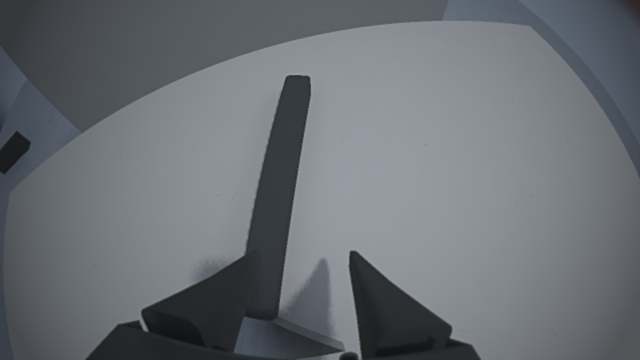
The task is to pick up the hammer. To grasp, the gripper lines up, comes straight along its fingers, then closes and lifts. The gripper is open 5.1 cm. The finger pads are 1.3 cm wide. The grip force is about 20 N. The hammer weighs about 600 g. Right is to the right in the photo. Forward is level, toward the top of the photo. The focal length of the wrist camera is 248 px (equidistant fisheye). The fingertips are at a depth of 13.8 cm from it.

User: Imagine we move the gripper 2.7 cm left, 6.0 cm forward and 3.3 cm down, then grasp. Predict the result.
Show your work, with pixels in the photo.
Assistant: Open fingertips: (243, 186) and (306, 186)
Their height above the table: 1.1 cm
Way in: clear.
The fingers overlap it by 1.6 cm from their tips.
Width at the pads: 2.6 cm
Once gripped, the pads press on it about 5° from head-on.
Weight: about 600 g
Center of mass: (252, 314)
That's more twist than the pads can resist.
Answer: It swings in the fingers, since they grip too far from its center of mass.

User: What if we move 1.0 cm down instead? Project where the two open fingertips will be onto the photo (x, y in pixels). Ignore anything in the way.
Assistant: (265, 259) and (347, 261)

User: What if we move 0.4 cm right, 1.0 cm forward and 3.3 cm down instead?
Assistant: (278, 249) and (349, 250)
